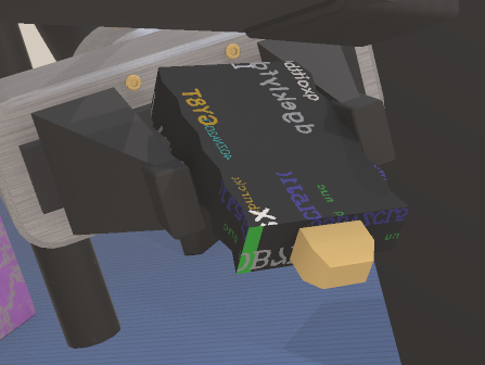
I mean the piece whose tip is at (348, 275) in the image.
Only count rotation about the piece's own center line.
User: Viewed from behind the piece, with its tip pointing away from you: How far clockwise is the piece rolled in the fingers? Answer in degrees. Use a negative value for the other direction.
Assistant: -18

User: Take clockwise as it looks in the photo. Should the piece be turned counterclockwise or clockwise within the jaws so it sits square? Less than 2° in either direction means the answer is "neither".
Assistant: Counterclockwise
